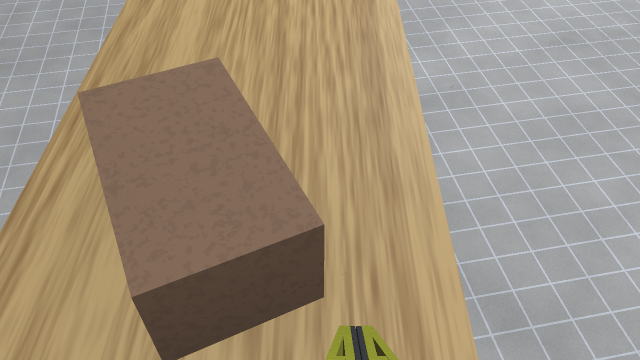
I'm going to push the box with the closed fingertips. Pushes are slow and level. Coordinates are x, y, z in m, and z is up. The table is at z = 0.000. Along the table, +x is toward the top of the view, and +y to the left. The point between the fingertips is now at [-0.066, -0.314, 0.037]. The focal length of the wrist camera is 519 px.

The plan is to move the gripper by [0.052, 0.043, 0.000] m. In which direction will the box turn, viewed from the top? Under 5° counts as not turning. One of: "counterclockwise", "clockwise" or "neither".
neither
